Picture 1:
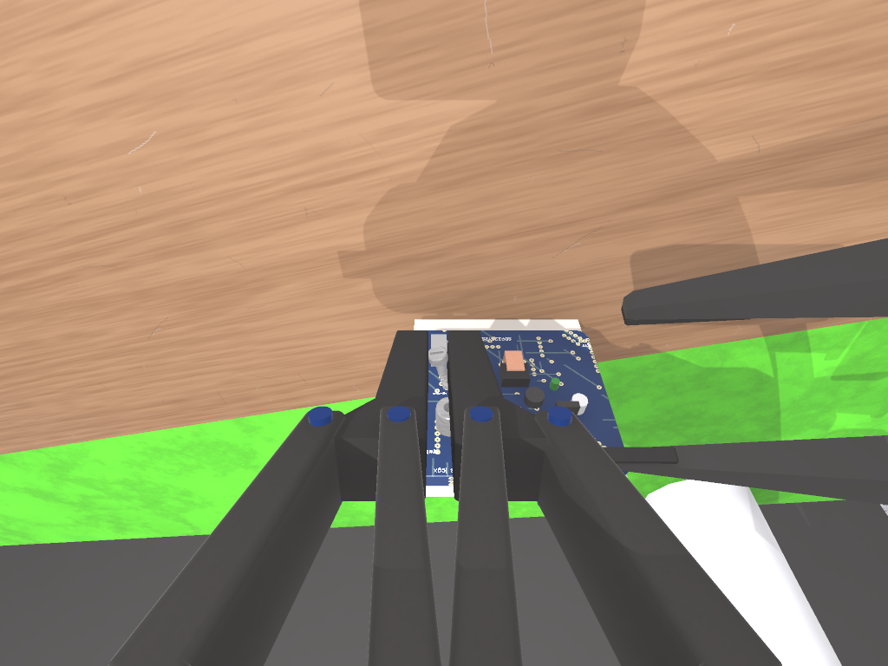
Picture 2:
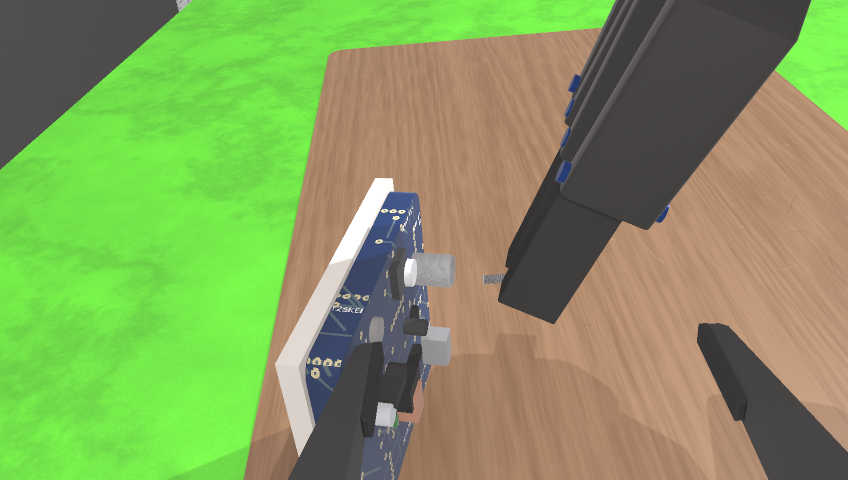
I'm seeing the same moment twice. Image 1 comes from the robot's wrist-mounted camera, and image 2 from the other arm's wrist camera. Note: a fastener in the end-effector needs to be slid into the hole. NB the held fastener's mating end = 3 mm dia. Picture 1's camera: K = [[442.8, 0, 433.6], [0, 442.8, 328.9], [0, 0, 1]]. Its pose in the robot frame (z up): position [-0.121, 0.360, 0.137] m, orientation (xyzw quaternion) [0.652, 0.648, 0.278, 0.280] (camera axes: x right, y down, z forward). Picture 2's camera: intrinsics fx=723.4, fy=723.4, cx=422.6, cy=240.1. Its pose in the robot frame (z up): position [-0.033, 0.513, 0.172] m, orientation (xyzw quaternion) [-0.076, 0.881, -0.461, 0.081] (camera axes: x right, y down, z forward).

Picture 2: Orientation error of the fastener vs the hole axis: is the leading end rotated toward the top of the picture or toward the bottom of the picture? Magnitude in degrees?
down, 8 degrees
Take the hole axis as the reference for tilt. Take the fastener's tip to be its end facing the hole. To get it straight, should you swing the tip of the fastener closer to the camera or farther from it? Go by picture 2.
farther
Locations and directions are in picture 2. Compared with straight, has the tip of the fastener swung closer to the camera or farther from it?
closer
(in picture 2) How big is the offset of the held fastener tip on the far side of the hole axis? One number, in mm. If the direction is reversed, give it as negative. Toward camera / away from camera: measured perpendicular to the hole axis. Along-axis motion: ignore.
2.2
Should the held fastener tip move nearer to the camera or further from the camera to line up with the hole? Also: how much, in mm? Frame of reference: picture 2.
nearer, 2.2 mm
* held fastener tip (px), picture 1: (447, 386)
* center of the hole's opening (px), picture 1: (449, 407)
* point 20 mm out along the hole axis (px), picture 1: (451, 368)
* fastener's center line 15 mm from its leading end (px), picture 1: (437, 356)
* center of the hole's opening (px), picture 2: (452, 271)
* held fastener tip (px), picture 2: (482, 279)
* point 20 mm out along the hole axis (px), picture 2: (529, 276)
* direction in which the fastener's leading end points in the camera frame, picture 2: [-1.00, 0.06, 0.05]
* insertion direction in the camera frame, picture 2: [-0.97, -0.06, 0.22]
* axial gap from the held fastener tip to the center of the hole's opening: 7.8 mm
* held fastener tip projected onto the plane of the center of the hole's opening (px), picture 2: (453, 277)
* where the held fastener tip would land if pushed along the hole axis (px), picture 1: (446, 400)
